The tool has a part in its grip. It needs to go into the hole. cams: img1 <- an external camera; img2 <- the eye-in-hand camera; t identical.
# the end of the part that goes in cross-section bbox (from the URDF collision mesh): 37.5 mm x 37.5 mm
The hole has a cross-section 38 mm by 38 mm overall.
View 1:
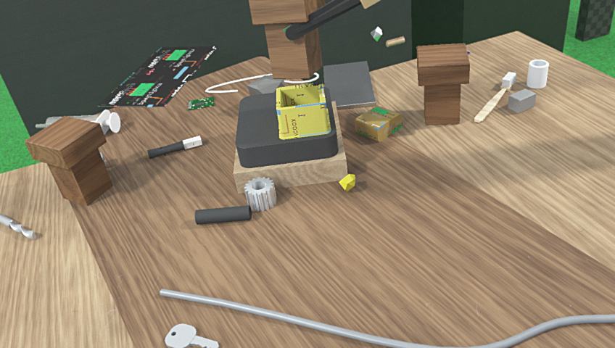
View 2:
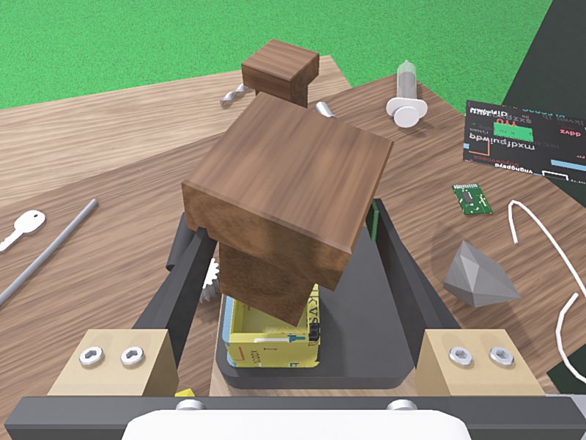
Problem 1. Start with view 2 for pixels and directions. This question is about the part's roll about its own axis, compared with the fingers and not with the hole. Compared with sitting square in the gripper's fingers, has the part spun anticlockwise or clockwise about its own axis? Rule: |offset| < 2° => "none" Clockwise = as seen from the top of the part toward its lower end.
clockwise
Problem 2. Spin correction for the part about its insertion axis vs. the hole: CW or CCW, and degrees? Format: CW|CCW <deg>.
CCW 22
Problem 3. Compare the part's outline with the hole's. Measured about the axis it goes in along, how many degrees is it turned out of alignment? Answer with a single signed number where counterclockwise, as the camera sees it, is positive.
-22 degrees
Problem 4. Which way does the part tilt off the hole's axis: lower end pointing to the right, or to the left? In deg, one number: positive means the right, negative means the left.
-8
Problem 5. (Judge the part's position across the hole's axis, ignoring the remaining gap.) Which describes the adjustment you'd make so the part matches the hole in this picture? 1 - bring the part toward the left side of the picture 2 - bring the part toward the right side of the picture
1
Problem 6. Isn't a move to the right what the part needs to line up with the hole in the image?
No
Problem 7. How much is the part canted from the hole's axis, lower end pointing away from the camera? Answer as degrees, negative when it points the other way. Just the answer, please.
1
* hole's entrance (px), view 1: (300, 95)
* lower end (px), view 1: (298, 72)
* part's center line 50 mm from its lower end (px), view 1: (290, 20)
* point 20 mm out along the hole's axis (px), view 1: (297, 77)
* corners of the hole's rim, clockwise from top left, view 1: (281, 89), (318, 84), (320, 102), (281, 107)
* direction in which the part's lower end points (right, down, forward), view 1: [0.13, 0.88, 0.45]
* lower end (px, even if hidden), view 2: (274, 277)
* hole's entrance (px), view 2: (272, 297)
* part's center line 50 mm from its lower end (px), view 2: (288, 211)
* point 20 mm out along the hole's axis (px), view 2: (270, 278)
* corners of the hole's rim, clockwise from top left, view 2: (239, 265), (308, 265), (309, 332), (232, 332)
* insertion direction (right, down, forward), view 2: [0.00, 0.61, 0.79]
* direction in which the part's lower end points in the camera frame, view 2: [-0.14, 0.61, 0.78]
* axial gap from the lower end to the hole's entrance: 23.5 mm
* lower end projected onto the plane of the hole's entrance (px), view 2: (276, 299)
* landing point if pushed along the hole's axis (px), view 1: (301, 94)
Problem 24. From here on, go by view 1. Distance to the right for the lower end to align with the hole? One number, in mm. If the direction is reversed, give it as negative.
-1.3
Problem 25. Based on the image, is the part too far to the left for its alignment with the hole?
No
